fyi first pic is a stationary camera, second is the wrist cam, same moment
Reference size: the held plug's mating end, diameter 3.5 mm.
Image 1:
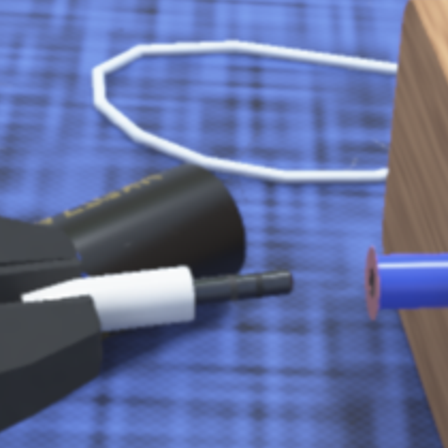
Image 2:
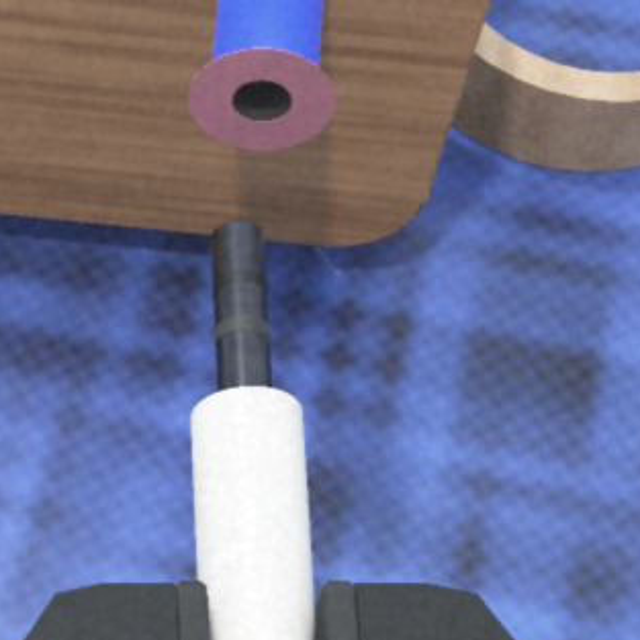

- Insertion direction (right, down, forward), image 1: [0.98, -0.02, 0.20]
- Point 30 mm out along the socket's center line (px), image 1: x=148, y=288
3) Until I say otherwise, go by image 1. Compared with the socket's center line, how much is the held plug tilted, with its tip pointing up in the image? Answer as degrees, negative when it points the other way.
5
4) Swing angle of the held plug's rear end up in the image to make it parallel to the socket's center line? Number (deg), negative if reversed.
5
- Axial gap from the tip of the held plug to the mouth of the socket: 11 mm
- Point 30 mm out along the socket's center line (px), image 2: x=228, y=482
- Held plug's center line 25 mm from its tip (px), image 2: x=254, y=572
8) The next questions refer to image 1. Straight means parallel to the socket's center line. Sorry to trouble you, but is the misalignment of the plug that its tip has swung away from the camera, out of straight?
Yes
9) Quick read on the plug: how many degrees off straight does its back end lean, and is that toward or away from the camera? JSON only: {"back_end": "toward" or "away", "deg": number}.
{"back_end": "toward", "deg": 5}
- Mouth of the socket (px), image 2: x=261, y=100
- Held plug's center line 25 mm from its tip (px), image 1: x=106, y=303
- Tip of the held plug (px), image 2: x=236, y=230
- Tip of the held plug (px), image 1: x=291, y=281
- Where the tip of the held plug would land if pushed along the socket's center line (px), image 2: x=248, y=99
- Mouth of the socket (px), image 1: x=372, y=282
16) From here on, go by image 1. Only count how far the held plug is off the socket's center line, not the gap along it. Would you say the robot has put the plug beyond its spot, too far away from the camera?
Yes
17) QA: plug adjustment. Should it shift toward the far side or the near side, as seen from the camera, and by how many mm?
Near side, 1 mm
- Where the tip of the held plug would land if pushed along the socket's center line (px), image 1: x=371, y=279
